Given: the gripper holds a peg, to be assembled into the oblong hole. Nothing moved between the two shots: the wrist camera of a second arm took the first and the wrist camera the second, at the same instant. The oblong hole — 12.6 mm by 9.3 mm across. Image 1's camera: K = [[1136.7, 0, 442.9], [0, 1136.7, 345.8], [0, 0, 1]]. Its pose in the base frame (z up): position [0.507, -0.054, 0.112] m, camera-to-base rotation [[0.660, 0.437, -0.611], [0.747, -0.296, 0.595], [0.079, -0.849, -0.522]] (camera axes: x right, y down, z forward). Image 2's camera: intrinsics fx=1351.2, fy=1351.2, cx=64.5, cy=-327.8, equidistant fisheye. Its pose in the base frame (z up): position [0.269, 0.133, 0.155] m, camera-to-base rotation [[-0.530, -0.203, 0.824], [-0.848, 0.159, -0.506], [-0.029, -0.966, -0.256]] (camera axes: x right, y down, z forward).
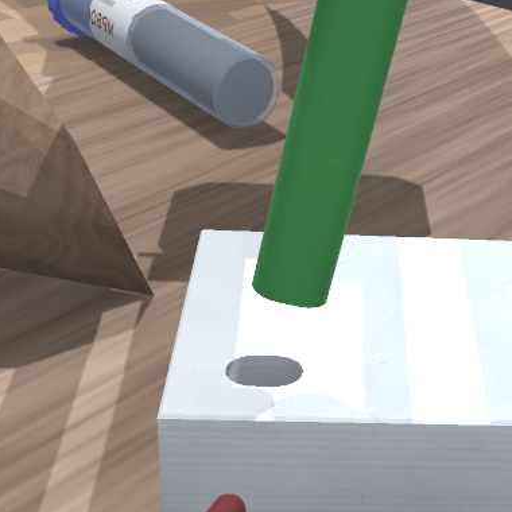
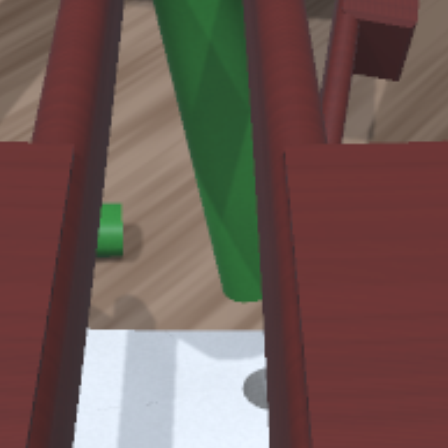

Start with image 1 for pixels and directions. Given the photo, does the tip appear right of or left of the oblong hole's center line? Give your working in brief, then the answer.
Tip at (289, 291), oblong hole at (264, 370)
Gap along the axis ≈ 17.6 mm
Pushed straight in, it lands at (288, 386)
Its miss has a component of 24.4 px right
Scale that way ≈ 6.22 px/mm
Offset = 24.4 / 6.22 = 3.9 mm
=> Right
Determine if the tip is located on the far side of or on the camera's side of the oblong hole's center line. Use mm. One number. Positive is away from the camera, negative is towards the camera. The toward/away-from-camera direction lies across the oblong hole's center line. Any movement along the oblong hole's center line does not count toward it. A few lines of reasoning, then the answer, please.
Image 1: tip at (289, 291), oblong hole at (264, 370)
Image 2: tip at (262, 280), oblong hole at (286, 388)
Let g be the gap along the axis, d the offset away from image 1's camera, and s the offset to the right in image 1
s ≈ 3.9 mm
In image 1 it looks 12.1 mm out along the axis: 0.84 g + 0.55 d - 0.01 s = 12.1
In image 2 it looks 15.4 mm out along the axis: 0.71 g - 0.7 d - 0.11 s = 15.4
Solving: g = 17.6 mm, d = -4.8 mm
=> -4.8
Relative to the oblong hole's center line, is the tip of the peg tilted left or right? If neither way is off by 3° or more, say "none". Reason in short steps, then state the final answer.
Tip at (289, 291)
30 mm back along its center line: (335, 108)
If it were straight, that would be at (291, 102)
The difference has a component of 44.0 px right
At about 7.21 px/mm, that's 44.0 / 7.21 = 6.1 mm
Its upper end leans asin(6.1 / 30) = 12° that way, so its tip points left
=> Left
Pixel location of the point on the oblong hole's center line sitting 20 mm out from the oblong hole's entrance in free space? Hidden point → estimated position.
(264, 262)
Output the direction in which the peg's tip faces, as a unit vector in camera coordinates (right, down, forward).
[-0.28, 0.83, 0.48]
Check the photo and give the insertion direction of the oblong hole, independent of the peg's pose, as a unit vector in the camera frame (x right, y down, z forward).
[-0.08, 0.85, 0.52]
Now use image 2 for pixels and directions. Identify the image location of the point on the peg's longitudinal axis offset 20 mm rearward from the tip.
(238, 172)
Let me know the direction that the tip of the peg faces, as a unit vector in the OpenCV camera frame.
[0.23, 0.94, 0.24]
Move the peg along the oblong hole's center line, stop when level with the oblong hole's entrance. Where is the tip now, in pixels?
(256, 367)
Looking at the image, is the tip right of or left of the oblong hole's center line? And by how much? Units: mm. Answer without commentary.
4.5 mm left
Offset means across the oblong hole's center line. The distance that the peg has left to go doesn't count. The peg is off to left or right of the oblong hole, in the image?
Left
